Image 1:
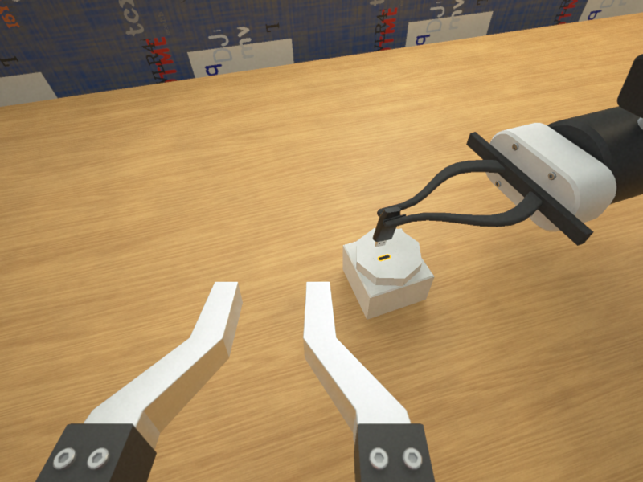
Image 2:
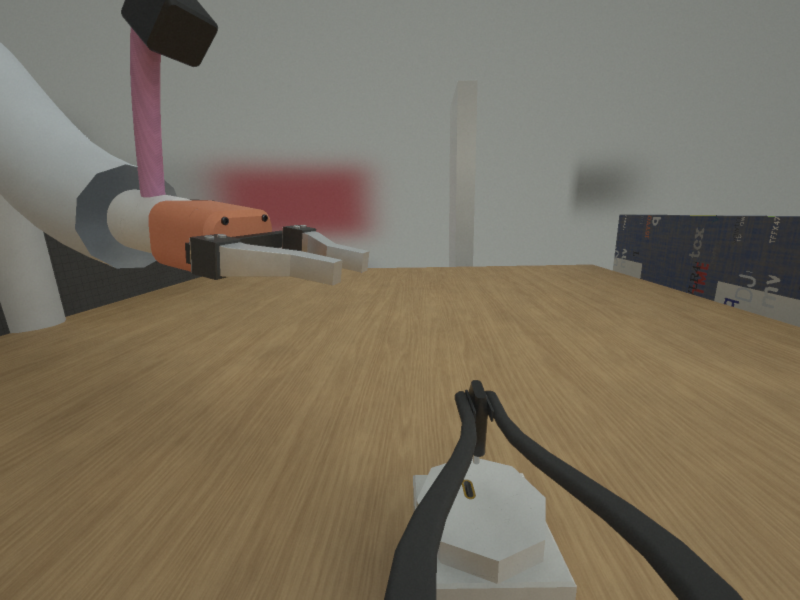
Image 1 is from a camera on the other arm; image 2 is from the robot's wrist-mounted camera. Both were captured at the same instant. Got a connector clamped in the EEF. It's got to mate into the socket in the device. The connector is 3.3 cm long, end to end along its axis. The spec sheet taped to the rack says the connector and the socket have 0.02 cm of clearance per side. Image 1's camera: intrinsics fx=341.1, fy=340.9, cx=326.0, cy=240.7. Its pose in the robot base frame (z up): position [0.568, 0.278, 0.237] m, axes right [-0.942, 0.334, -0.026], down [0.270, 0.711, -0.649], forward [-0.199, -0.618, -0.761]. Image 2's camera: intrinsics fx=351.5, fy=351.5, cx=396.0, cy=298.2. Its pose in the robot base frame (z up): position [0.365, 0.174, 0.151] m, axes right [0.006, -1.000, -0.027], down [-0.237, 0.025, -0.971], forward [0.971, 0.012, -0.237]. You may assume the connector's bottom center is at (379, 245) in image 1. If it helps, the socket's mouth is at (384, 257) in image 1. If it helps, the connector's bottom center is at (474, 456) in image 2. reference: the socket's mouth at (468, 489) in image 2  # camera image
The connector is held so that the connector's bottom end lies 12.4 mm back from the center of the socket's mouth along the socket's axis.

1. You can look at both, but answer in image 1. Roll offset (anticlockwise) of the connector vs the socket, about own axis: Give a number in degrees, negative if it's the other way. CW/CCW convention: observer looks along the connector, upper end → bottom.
0
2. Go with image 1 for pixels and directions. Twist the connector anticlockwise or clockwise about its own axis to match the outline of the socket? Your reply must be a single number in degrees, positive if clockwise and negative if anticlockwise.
0
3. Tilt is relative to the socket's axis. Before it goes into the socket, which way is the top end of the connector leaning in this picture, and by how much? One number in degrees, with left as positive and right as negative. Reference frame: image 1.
-8°
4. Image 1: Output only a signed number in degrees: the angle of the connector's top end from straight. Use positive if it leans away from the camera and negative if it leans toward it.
4
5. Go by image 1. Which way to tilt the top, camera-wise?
Toward the camera.
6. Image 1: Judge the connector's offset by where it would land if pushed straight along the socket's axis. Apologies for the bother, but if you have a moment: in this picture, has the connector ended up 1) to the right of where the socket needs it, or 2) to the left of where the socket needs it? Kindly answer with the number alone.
2
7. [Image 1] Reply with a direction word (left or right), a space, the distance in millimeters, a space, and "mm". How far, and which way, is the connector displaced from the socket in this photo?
left 4.4 mm
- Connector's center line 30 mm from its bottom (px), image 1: (391, 213)
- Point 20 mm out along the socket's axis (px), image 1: (387, 239)
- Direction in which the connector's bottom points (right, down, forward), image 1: [-0.13, 0.67, 0.73]
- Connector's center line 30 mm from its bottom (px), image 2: (478, 395)
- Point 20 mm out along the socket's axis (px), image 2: (469, 445)
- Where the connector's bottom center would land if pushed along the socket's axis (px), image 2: (473, 482)
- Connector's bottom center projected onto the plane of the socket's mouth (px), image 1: (378, 256)
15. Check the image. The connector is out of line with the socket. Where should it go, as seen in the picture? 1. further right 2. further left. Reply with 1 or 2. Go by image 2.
2
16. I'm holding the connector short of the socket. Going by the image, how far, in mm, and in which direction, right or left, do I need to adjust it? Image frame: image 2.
2.0 mm, left
